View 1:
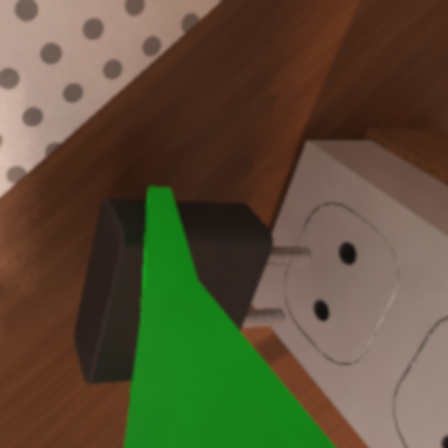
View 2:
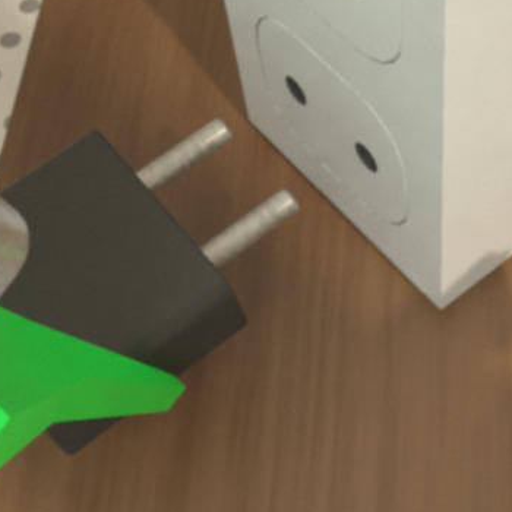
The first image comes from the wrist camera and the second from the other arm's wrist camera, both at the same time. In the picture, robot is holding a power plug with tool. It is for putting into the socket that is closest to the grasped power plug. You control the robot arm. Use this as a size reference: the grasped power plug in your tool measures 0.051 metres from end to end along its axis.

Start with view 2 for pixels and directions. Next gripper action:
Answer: Swing the power plug's rear end 6° closer to the camera, pivoting on its tip. Move the power plug 0.13 cm down in the image. Then guide it straight in.

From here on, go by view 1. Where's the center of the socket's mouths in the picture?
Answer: [333, 282]

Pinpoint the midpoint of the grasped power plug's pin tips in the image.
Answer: [294, 287]

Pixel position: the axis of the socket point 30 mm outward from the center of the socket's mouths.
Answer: [239, 297]

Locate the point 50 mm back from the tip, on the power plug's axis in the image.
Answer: [100, 294]

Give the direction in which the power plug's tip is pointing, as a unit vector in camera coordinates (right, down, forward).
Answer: [0.93, 0.04, 0.36]

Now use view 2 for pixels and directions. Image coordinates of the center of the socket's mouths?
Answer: [330, 123]

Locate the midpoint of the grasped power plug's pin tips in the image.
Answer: [258, 162]

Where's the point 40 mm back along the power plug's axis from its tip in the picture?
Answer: [52, 308]

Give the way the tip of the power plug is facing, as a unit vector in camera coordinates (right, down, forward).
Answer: [0.77, -0.59, 0.25]

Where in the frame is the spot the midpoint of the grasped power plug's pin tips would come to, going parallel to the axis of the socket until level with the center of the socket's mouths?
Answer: [325, 117]

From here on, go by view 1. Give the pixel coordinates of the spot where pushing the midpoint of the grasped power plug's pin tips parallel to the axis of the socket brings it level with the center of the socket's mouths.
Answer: [336, 280]

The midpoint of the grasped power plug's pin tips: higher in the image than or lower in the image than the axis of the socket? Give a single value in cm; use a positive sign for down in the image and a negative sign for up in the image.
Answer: -0.04

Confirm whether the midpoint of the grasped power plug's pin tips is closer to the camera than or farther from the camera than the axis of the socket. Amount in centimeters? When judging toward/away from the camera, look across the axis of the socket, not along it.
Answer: Closer, 0.12 cm

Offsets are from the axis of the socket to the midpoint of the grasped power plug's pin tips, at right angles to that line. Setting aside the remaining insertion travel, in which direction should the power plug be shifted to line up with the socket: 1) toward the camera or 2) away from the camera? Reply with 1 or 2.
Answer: 2
